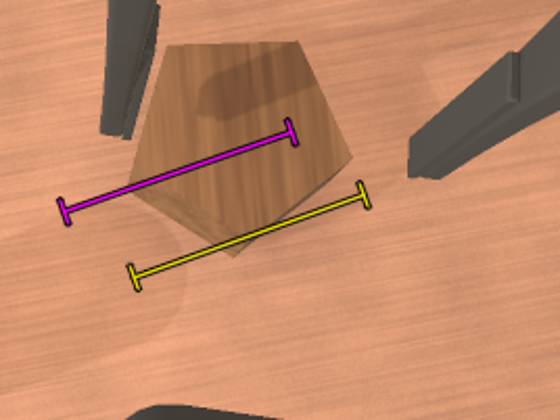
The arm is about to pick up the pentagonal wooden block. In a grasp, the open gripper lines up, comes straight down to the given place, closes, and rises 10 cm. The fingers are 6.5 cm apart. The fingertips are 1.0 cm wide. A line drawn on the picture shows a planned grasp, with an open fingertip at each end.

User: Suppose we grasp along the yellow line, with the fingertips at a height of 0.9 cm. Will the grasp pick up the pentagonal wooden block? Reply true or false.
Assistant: false
